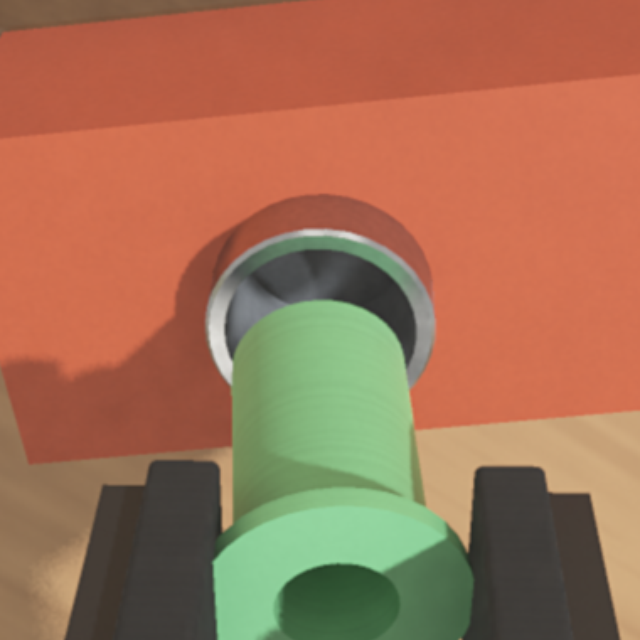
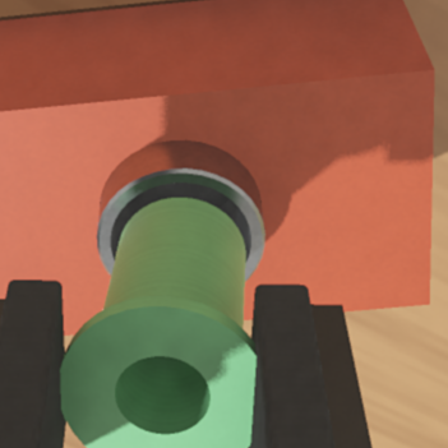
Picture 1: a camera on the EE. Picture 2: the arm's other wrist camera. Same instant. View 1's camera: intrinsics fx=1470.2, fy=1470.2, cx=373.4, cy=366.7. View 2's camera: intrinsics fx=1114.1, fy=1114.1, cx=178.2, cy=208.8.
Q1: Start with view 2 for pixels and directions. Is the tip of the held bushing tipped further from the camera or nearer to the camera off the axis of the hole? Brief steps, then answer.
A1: Tip at (181, 254)
20 mm back along its center line: (169, 342)
If it were straight, that would be at (183, 357)
The difference has a component of 13.7 px nearer to the camera
At about 6.92 px/mm, that's 13.7 / 6.92 = 2.0 mm
Its back end leans asin(2.0 / 20) = 6° that way, so its tip points further from the camera
Final answer: further
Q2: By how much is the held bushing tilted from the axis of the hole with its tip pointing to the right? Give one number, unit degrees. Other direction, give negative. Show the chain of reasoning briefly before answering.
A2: Tip at (181, 254)
20 mm back along its center line: (169, 342)
If it were straight, that would be at (183, 357)
The difference has a component of 13.1 px to the left
At about 8.96 px/mm, that's 13.1 / 8.96 = 1.5 mm
Its back end leans asin(1.5 / 20) = 4° that way, so its tip points to the right
Final answer: 4
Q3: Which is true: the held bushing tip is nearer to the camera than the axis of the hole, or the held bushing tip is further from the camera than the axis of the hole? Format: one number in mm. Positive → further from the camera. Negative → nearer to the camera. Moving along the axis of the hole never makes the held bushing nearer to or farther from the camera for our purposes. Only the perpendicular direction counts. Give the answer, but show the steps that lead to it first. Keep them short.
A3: View 2: tip at (181, 254), hole at (180, 242)
View 1: tip at (318, 370), hole at (320, 334)
Let g be the gap along the axis, d the offset away from view 2's camera, and s the offset to the right in view 2
s ≈ 0.1 mm
In view 2 it looks 1.5 mm out along the axis: 0.57 g + 0.82 d = 1.5
In view 1 it looks 3.4 mm out along the axis: 0.52 g - 0.85 d + 0.06 s = 3.4
Solving: g = 4.5 mm, d = -1.3 mm
Final answer: -1.3
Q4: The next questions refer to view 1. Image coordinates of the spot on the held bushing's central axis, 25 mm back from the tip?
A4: (333, 563)
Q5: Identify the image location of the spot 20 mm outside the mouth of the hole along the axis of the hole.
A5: (314, 457)
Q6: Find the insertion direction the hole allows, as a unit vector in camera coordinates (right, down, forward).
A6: [0.00, -0.54, 0.84]
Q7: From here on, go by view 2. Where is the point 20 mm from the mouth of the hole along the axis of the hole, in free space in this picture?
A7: (181, 340)
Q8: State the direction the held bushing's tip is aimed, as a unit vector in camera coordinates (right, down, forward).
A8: [0.07, -0.46, 0.89]
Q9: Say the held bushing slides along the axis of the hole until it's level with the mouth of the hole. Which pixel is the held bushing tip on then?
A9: (181, 234)
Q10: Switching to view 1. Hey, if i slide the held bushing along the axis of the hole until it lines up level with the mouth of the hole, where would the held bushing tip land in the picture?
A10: (319, 345)
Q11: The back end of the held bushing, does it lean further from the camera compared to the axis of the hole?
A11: yes
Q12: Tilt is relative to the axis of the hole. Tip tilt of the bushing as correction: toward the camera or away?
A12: As correction, the tip should be tilted 5° away from the camera.
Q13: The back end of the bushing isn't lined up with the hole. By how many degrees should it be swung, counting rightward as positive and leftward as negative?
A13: -5°
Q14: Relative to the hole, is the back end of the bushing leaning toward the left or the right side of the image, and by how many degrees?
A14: Toward the right side, 5 degrees
